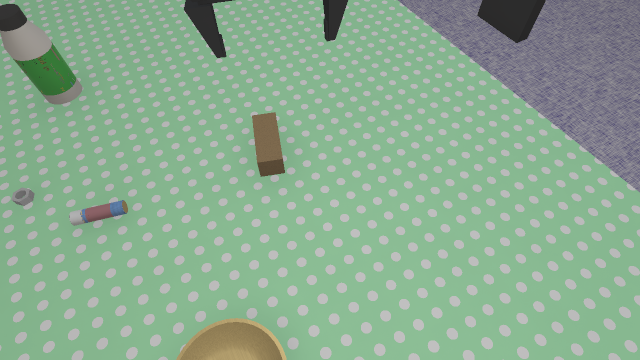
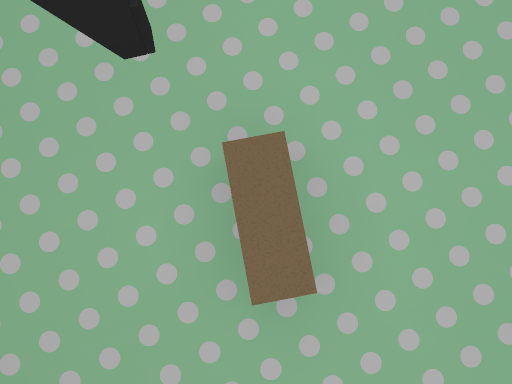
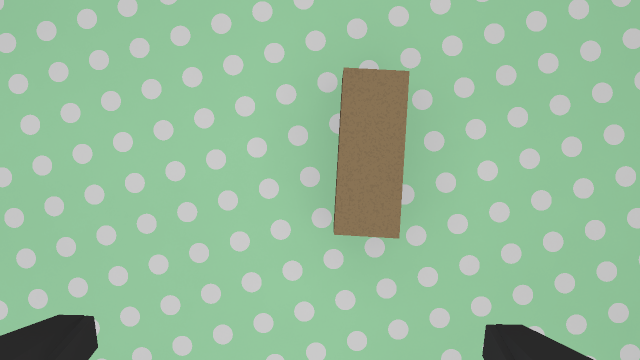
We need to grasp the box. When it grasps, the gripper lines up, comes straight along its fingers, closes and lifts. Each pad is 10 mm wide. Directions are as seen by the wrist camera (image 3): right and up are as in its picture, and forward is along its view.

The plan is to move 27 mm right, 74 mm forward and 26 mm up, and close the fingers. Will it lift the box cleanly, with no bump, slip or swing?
Yes.
